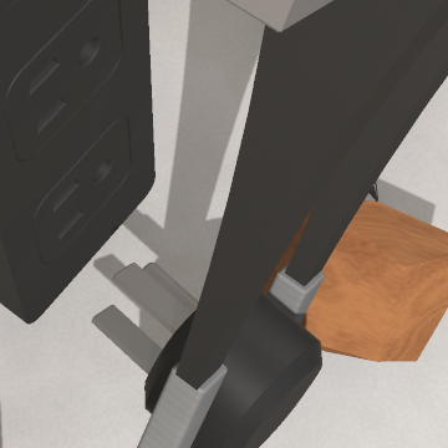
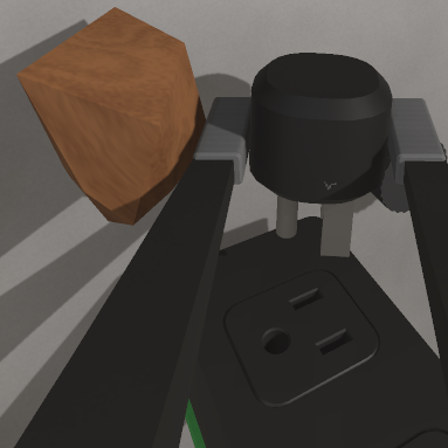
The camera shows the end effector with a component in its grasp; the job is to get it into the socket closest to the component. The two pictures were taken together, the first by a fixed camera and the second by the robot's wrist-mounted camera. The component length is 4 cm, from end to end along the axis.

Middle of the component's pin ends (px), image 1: (127, 281)
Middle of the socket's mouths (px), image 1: (84, 191)
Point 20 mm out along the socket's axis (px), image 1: (163, 246)
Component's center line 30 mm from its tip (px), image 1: (239, 381)
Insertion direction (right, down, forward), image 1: [-0.78, -0.53, 0.33]
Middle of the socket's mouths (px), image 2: (299, 329)
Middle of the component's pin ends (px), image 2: (311, 234)
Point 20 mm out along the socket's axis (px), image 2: (298, 258)
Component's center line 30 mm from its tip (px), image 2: (319, 115)
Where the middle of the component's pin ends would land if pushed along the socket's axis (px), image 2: (311, 289)
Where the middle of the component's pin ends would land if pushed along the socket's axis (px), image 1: (64, 235)
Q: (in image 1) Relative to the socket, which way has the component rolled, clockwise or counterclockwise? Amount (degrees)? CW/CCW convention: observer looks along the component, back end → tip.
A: Clockwise, 30°
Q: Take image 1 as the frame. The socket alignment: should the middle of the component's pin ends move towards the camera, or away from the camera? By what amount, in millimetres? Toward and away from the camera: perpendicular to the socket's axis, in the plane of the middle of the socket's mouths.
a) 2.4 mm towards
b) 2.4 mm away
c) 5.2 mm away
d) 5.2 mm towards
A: d
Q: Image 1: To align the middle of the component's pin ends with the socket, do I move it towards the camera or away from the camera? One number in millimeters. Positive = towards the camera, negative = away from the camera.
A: 5.2
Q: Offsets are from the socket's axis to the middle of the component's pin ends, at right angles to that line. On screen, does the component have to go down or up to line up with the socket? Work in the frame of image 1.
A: Up
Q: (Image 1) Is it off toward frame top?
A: No
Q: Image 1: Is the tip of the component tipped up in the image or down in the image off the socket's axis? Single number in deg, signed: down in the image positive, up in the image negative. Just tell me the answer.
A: -6
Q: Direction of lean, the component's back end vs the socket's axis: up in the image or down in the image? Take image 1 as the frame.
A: Down
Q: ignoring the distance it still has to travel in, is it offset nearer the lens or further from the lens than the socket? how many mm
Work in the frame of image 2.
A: further from the lens, 10.6 mm
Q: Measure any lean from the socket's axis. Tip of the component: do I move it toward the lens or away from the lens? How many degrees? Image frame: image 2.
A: Away from the lens, 5°
